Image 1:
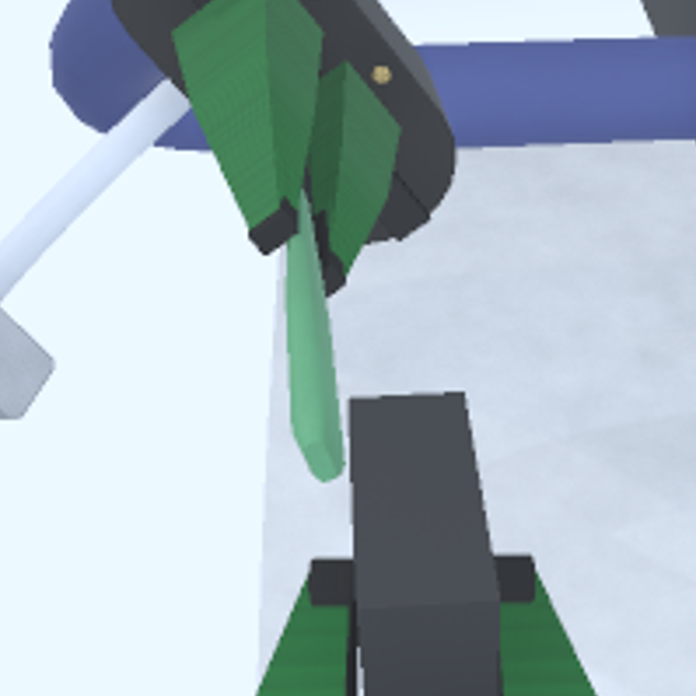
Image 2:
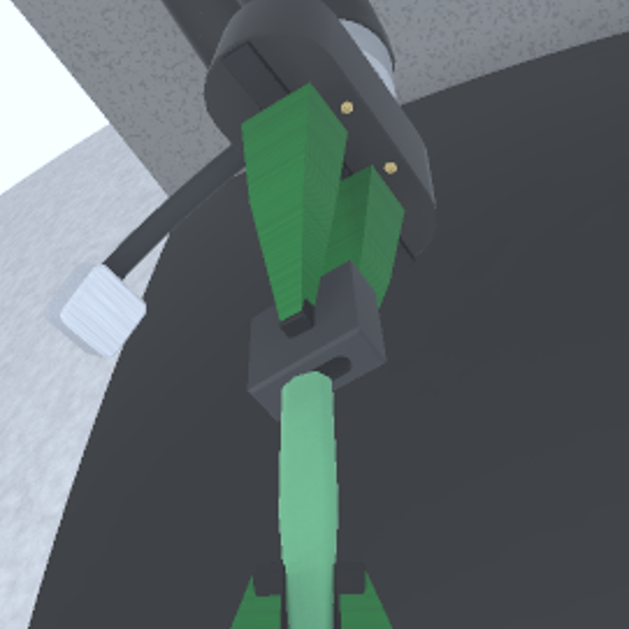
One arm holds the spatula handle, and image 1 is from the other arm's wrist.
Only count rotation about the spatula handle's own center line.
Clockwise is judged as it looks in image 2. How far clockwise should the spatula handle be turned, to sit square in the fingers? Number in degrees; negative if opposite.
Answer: 17
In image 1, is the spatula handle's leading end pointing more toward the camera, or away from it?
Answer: toward
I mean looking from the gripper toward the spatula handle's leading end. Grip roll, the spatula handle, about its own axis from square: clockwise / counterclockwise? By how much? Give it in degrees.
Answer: counterclockwise, 17 degrees
